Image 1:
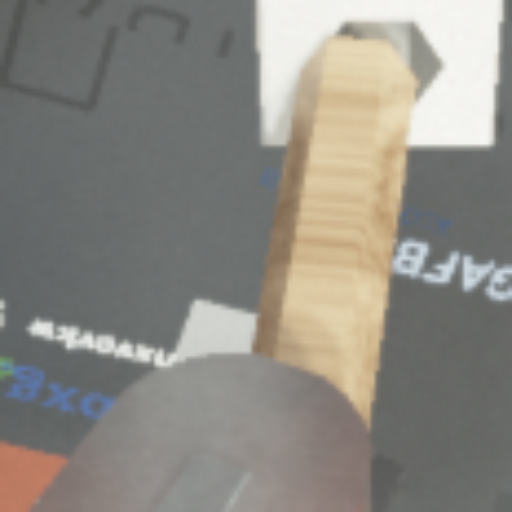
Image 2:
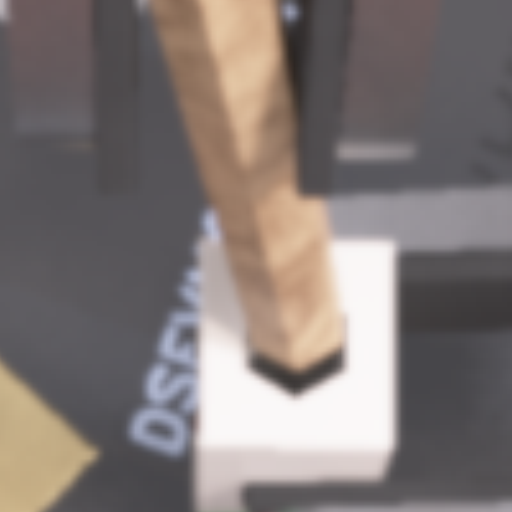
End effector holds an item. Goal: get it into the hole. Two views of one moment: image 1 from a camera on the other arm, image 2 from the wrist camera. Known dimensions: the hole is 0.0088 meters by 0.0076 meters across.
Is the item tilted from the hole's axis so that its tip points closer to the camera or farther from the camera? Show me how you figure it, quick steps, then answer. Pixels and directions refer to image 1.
If it were straight, the item would be seen about 40° from end-on
It's seen about 49° from end-on
Its back end leans 49 - 40 = 9° farther from the camera, so its tip points closer to the camera
Answer: Closer
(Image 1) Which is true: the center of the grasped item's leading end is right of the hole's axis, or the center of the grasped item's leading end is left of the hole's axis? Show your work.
Tip at [358, 74], hole at [378, 66]
Gap along the axis ≈ 0.9 mm
Pushed straight in, it lands at [358, 65]
Its miss has a component of 19.9 px left
Scale that way ≈ 15.36 px/mm
Offset = 19.9 / 15.36 = 1.3 mm
Answer: Left
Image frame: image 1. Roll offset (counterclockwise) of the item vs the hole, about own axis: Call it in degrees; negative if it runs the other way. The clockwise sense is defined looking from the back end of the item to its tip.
0
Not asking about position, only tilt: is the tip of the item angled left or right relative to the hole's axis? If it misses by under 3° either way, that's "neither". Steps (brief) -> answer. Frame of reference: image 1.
Tip at [358, 74]
20 mm back along its center line: [318, 327]
If it were straight, that would be at [362, 297]
The difference has a component of 44.4 px left
At about 16.76 px/mm, that's 44.4 / 16.76 = 2.6 mm
Its back end leans asin(2.6 / 20) = 7° that way, so its tip points right
Answer: Right
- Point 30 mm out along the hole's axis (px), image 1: [386, 415]
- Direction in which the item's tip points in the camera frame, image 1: [0.11, -0.87, 0.48]
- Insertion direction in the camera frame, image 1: [-0.02, -0.80, 0.61]
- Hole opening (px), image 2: [296, 341]
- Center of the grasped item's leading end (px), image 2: [297, 321]
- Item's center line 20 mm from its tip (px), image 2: [266, 195]
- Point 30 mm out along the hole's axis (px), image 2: [317, 206]
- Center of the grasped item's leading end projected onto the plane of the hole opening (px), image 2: [296, 324]
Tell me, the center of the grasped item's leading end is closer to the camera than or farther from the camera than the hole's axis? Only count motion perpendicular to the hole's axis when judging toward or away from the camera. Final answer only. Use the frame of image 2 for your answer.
Farther
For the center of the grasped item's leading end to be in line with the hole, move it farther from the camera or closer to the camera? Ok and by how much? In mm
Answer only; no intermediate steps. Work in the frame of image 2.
1.3 mm closer
